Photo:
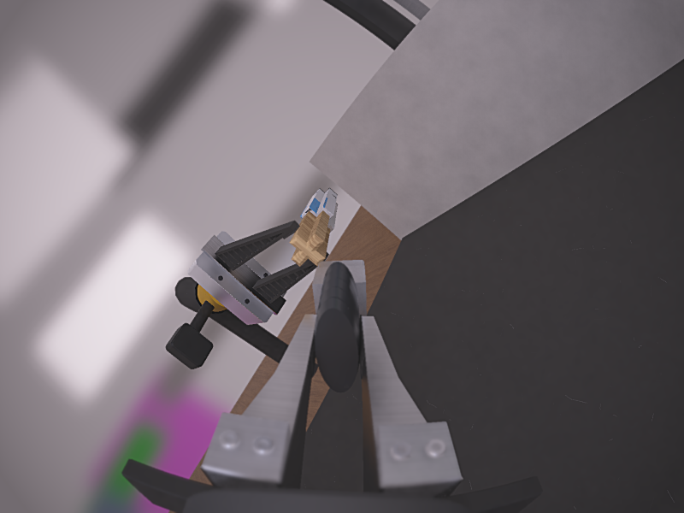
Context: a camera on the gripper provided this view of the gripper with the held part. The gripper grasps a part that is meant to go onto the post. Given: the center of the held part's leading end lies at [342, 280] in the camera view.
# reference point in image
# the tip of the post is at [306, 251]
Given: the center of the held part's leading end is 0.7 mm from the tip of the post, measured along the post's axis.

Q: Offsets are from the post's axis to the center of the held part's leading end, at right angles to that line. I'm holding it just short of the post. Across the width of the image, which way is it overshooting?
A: To the right.
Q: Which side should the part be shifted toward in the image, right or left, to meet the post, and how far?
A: Left, 23.1 mm
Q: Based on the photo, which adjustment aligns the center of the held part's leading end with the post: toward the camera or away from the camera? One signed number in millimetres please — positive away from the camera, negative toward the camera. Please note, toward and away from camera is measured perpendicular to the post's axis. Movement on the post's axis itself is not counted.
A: -13.9
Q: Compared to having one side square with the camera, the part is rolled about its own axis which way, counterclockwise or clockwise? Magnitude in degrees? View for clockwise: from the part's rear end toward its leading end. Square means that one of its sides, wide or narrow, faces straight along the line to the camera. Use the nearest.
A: 7.1° counterclockwise
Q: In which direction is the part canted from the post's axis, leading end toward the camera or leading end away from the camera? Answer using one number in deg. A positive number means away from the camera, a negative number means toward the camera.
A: -1.4
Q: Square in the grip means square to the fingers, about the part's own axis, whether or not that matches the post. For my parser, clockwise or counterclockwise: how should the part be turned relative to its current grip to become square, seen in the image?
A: clockwise
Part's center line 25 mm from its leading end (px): [340, 303]
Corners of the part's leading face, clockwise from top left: [318, 261], [364, 259], [365, 298], [322, 300]
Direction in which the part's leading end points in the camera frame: [0.05, -0.39, 0.92]
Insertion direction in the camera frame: [0.03, -0.37, 0.93]
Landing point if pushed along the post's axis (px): [342, 280]
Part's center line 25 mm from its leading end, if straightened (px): [341, 302]
